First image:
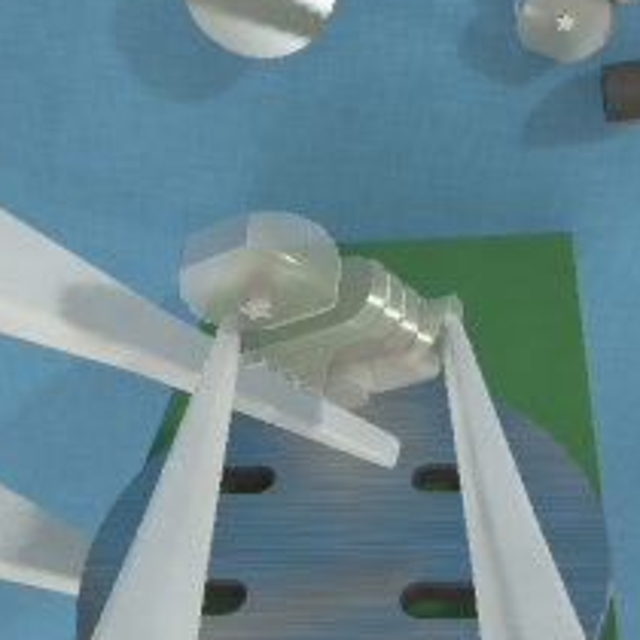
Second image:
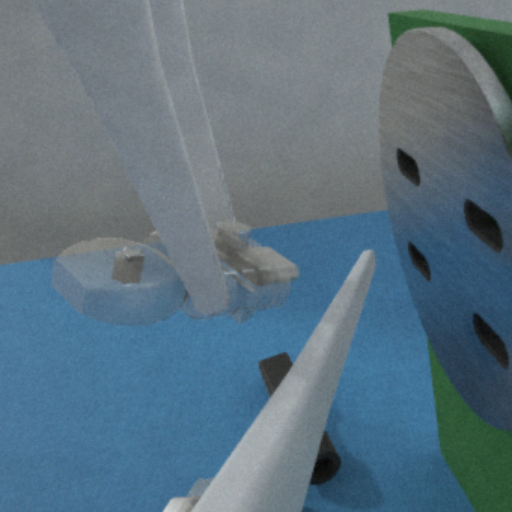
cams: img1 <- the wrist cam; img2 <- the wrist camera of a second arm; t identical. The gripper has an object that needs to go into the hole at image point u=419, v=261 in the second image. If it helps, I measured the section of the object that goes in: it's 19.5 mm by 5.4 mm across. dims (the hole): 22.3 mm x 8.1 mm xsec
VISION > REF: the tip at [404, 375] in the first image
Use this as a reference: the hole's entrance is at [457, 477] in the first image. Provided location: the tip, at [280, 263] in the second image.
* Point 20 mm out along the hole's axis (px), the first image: [451, 419]
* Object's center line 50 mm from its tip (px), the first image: [250, 267]
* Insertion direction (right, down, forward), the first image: [0.14, 0.82, 0.55]
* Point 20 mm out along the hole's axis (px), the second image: [367, 275]
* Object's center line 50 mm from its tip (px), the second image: [113, 281]
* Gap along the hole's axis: 48 mm
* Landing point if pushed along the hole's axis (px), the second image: [421, 229]
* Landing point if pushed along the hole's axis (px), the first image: [426, 526]
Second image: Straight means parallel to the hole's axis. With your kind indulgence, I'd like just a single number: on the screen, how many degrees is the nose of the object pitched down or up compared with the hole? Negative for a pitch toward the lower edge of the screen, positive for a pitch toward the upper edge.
-5.7°
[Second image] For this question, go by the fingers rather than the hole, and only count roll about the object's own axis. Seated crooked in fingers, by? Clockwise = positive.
+5.5°
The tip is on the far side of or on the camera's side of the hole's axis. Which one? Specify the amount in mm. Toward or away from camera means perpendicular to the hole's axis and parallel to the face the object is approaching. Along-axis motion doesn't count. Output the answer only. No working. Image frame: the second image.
Camera's side, 14 mm
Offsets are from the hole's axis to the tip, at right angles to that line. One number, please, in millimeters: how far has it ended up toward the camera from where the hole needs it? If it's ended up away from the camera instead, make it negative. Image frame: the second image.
+14 mm
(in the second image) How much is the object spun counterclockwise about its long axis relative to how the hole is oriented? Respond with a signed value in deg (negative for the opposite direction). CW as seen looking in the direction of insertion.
-6.8
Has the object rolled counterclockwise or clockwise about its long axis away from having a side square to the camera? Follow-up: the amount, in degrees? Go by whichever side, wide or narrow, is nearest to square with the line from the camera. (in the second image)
Clockwise, 28.6 degrees
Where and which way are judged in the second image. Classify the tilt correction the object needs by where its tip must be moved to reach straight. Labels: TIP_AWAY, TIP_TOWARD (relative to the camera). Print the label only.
TIP_TOWARD
